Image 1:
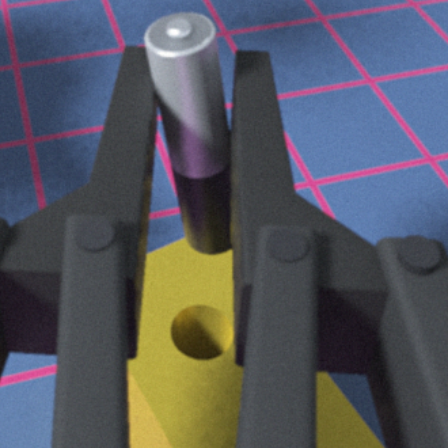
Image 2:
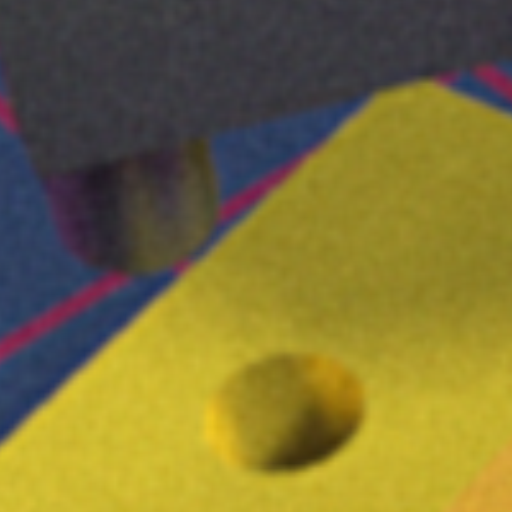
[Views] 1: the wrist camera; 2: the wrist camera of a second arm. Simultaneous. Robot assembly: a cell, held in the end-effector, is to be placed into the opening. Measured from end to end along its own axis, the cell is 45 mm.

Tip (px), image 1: (214, 232)
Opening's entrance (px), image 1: (201, 331)
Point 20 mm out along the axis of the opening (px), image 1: (205, 259)
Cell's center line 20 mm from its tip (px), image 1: (200, 149)
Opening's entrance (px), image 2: (285, 412)
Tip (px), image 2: (139, 213)
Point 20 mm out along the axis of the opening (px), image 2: (231, 206)
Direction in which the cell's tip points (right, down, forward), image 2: [-0.04, 0.56, 0.83]
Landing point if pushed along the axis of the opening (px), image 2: (202, 425)
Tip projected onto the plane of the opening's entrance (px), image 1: (210, 305)
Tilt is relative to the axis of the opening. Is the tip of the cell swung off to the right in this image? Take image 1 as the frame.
Yes.
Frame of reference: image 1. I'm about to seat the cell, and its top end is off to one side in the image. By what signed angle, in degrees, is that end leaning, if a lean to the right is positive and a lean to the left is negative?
-9°
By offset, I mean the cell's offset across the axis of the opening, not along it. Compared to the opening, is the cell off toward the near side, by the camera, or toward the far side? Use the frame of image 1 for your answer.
Toward the far side, 5.7 mm.
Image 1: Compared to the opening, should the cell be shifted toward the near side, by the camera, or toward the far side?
Toward the near side, 5.7 mm.
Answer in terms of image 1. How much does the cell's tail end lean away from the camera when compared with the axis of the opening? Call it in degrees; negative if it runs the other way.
-1
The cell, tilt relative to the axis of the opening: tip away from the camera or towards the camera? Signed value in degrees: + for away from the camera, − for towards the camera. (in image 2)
+9
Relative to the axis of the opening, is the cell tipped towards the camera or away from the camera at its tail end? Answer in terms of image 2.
Towards
